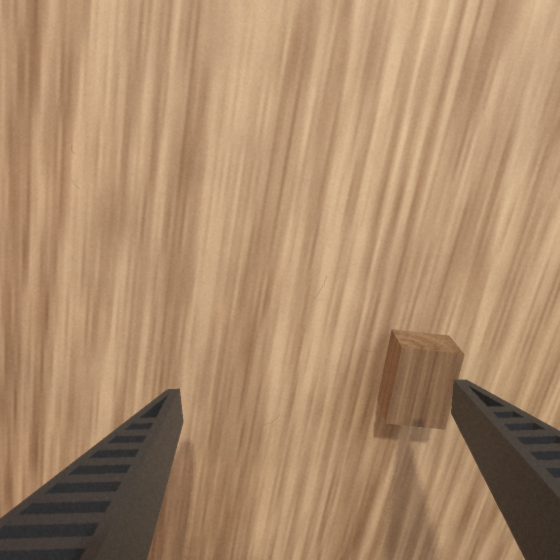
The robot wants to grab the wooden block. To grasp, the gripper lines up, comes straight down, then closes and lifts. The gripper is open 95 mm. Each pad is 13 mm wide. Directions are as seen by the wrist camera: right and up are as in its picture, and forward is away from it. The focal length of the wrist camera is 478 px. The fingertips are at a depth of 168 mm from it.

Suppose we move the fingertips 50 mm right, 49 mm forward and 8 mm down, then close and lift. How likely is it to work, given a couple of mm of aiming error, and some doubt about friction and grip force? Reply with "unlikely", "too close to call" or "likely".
likely

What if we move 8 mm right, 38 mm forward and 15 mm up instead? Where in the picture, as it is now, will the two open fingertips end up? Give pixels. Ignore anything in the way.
(217, 348) and (437, 341)

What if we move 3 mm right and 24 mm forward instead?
(201, 389) and (438, 382)

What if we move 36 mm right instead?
(284, 405) and (555, 396)

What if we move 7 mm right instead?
(201, 405) and (471, 396)

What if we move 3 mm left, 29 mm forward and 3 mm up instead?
(187, 380) and (418, 372)

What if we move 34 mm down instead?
(181, 502) and (452, 493)

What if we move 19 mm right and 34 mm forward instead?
(242, 384) and (467, 377)

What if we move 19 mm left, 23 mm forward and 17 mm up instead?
(145, 347) and (383, 340)
